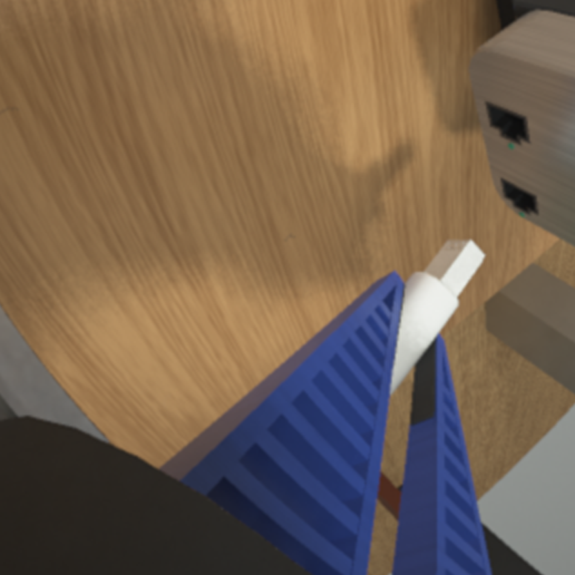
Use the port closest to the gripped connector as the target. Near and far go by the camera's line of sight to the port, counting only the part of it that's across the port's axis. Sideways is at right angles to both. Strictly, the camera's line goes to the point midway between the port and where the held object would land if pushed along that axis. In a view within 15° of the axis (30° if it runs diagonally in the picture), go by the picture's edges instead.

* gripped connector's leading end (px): [466, 247]
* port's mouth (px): [519, 196]
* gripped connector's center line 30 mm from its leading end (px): [403, 330]
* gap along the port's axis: 23.6 mm
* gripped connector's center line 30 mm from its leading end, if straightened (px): [390, 319]
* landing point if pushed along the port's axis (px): [518, 196]
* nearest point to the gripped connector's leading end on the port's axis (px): [467, 247]

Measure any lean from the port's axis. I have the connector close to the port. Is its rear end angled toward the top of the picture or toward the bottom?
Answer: Bottom

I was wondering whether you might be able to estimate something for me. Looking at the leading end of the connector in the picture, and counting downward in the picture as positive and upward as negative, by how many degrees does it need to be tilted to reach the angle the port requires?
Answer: +9°

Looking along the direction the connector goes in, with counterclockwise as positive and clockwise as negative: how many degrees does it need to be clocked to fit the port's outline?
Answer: -33°
